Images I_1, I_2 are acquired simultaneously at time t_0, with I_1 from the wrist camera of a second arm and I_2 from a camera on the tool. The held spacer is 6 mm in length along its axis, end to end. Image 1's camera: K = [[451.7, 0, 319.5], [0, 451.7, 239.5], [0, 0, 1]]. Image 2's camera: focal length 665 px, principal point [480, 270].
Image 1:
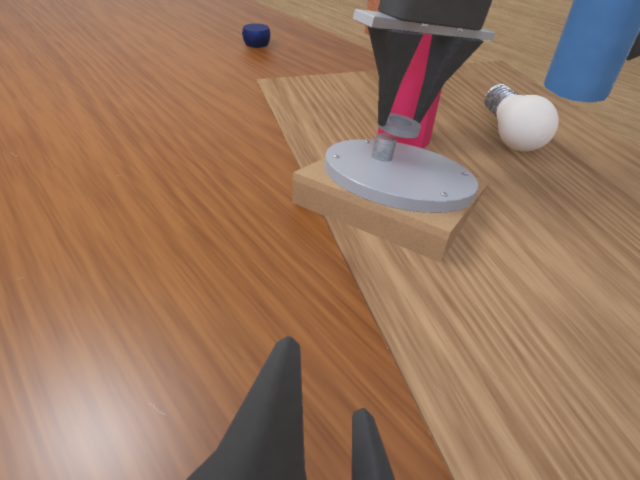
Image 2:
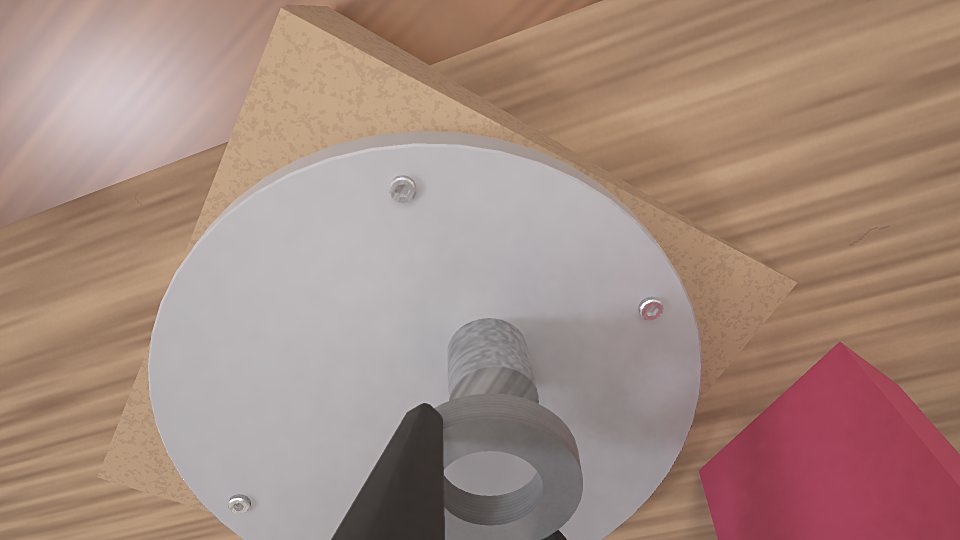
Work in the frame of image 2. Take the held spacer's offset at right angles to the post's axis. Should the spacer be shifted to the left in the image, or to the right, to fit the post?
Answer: It should be shifted to the right.
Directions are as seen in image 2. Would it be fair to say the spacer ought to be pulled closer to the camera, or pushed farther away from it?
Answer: pulled
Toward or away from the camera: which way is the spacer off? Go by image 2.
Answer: Away from the camera
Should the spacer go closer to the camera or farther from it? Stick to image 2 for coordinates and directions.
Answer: Closer
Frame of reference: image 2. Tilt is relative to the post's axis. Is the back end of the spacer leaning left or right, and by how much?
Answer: Left, 4°
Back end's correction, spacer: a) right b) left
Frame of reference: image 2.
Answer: a
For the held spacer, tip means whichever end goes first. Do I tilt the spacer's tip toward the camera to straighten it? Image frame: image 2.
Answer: No.
